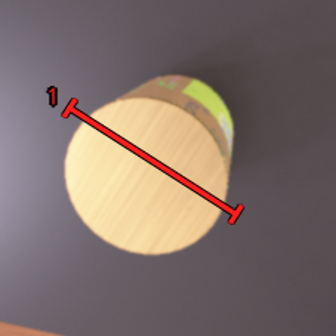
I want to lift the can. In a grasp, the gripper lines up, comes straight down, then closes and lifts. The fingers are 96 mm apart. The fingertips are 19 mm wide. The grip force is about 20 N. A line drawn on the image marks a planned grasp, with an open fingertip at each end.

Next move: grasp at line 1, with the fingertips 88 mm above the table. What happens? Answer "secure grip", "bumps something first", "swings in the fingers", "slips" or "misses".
secure grip
